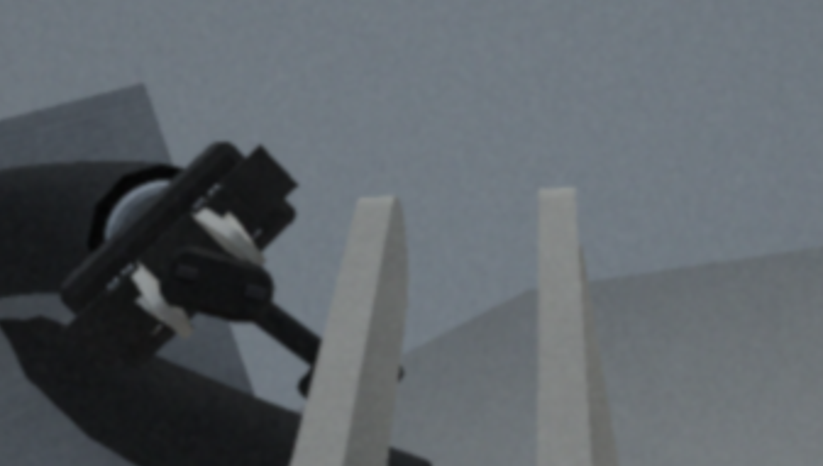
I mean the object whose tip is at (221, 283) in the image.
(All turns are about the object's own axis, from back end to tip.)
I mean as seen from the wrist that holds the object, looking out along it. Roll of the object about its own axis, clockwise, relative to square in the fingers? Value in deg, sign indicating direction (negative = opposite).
29
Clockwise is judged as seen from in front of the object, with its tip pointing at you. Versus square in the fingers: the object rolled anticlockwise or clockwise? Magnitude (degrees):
29° anticlockwise
